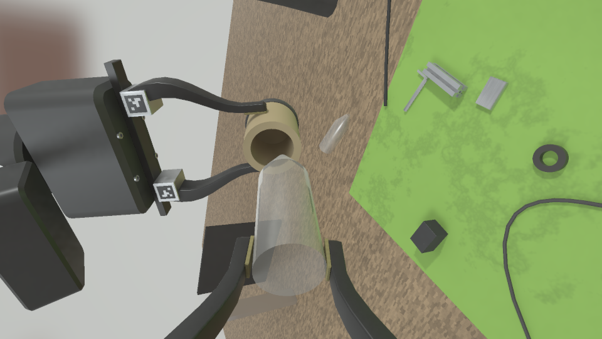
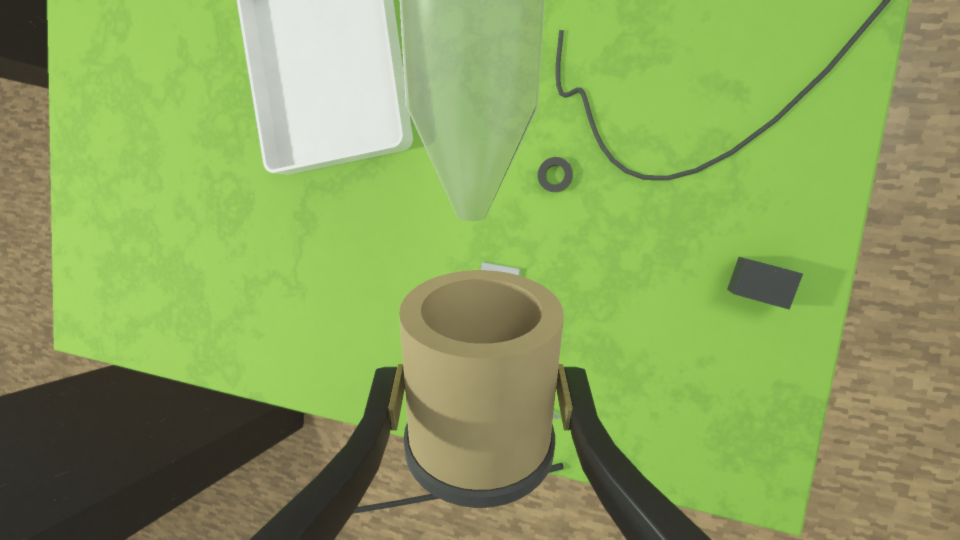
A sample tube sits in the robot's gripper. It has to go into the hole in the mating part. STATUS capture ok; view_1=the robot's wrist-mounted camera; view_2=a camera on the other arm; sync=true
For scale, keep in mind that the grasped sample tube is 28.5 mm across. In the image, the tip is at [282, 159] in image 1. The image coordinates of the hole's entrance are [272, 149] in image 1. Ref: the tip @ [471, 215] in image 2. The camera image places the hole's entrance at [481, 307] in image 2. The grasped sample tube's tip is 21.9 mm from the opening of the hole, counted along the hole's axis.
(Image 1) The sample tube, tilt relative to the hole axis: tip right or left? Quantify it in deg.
0°

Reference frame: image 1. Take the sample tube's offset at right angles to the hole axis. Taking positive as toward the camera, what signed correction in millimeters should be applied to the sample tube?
-3.2 mm

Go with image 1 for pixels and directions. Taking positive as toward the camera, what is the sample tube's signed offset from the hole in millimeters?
+3.2 mm

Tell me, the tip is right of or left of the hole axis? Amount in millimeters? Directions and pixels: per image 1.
right, 6.5 mm

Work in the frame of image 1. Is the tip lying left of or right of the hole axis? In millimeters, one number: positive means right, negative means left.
+6.5
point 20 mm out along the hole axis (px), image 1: [272, 162]
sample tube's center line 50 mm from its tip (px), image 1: [285, 207]
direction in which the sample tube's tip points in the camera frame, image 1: [-0.08, -0.50, 0.86]
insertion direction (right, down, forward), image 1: [-0.08, -0.50, 0.86]
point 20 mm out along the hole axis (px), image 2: [482, 234]
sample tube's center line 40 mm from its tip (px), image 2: [472, 31]
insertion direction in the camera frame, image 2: [-0.01, 0.88, 0.47]
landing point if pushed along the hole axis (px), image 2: [471, 294]
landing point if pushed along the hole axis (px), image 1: [281, 144]

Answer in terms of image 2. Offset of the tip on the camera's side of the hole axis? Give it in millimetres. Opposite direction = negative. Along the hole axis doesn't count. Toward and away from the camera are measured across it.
-6.7
